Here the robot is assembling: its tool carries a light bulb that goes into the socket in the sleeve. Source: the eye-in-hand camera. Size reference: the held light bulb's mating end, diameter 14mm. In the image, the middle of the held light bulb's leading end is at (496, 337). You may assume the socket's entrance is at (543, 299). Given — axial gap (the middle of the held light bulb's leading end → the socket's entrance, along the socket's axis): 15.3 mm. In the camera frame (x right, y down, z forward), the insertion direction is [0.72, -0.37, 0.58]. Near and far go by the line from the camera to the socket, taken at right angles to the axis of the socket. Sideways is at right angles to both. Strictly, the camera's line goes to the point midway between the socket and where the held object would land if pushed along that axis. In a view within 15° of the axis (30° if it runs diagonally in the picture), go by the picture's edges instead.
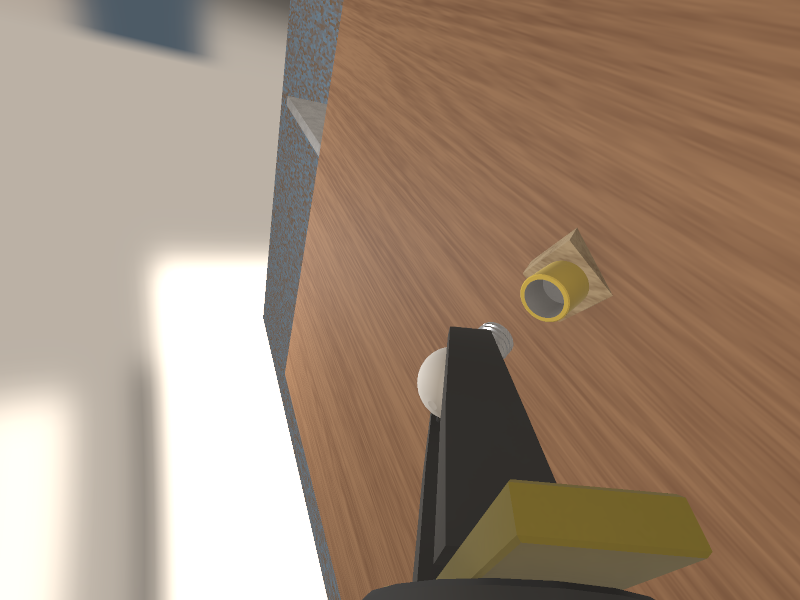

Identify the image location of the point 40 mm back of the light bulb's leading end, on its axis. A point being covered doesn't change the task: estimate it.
(432, 404)

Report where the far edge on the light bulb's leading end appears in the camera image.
(485, 345)

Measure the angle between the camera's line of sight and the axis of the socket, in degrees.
36°

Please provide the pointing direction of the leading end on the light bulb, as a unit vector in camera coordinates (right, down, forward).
[0.64, -0.43, 0.63]

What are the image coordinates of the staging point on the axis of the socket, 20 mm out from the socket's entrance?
(513, 321)

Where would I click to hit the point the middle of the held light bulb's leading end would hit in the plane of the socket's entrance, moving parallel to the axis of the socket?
(518, 320)

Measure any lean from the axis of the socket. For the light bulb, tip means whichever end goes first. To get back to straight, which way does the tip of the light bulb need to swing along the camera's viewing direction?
Toward the camera

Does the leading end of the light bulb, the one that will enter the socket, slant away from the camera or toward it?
away

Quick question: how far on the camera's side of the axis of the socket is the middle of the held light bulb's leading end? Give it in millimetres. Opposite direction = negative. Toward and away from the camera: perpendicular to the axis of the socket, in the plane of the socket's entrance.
-15

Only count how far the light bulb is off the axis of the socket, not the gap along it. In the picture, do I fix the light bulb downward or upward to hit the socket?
Fix it upward in the picture.

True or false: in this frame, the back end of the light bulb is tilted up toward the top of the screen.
False

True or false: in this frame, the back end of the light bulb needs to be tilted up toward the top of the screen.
True
